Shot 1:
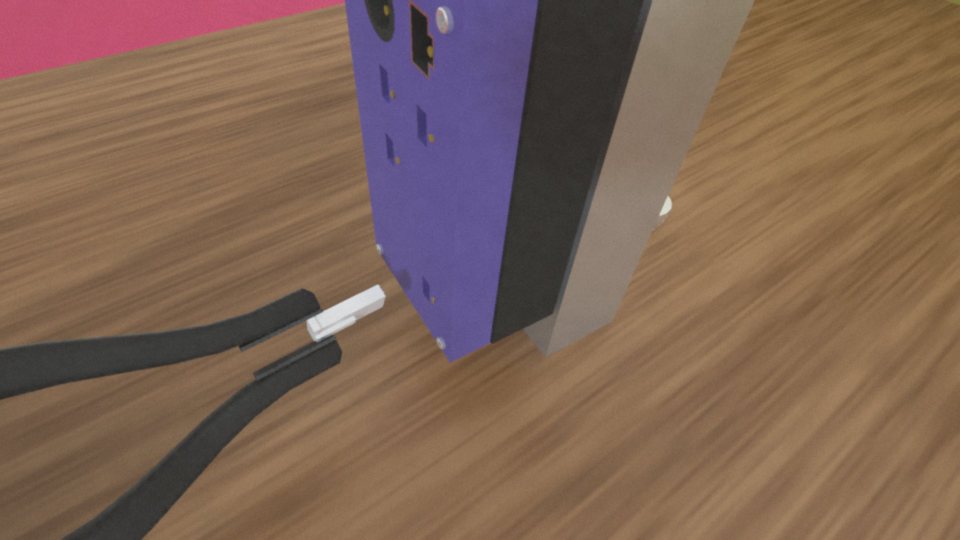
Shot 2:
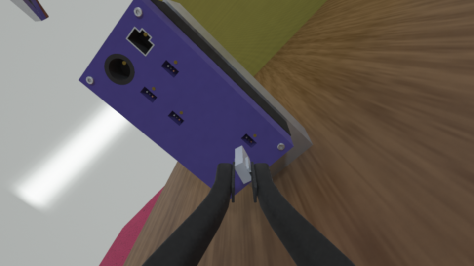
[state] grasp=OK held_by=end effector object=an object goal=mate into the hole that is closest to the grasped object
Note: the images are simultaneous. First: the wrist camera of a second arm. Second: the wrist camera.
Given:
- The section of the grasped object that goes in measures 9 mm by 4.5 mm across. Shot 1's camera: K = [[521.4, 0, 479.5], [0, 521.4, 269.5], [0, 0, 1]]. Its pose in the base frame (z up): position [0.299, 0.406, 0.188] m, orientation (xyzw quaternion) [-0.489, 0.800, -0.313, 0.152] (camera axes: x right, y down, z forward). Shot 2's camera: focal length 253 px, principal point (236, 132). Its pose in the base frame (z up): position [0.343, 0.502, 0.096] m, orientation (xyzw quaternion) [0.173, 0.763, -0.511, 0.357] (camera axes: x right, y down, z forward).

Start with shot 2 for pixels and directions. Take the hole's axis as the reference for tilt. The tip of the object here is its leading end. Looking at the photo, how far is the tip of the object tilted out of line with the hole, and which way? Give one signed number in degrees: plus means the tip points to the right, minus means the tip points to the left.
-3°
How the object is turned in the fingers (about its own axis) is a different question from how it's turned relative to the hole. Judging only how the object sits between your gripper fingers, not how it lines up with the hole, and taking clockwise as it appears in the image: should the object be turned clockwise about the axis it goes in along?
Yes
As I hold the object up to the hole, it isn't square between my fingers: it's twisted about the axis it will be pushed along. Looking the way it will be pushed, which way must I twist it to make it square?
Clockwise
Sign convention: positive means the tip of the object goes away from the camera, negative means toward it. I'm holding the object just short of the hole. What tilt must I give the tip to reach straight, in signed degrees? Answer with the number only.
-4
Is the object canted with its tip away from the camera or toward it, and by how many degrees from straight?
Tip away from the camera, 4°
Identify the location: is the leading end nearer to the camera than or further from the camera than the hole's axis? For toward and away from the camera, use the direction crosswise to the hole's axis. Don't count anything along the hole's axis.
Further
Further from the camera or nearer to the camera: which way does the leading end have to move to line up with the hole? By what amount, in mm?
1.8 mm nearer
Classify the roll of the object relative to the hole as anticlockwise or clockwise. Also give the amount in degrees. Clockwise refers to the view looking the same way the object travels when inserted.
18° clockwise
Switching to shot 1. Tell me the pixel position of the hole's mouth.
(425, 288)
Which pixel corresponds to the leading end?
(381, 295)
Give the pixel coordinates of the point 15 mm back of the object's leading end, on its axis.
(338, 316)
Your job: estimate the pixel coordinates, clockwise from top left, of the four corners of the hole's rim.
(422, 274), (429, 285), (429, 302), (422, 292)
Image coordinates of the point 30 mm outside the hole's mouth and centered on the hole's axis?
(339, 325)
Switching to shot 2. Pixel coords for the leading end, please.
(242, 153)
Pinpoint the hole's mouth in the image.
(248, 140)
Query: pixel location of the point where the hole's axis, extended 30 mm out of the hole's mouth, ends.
(247, 165)
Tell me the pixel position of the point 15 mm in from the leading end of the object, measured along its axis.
(242, 164)
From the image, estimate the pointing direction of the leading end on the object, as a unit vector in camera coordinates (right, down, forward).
[0.00, -0.32, 0.95]
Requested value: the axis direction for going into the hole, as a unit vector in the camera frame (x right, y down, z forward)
[0.06, -0.38, 0.92]
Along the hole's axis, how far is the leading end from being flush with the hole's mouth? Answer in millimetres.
14.2 mm
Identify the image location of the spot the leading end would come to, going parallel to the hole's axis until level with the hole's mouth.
(243, 143)
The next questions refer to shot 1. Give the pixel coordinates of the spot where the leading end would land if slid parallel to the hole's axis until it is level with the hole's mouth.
(420, 278)
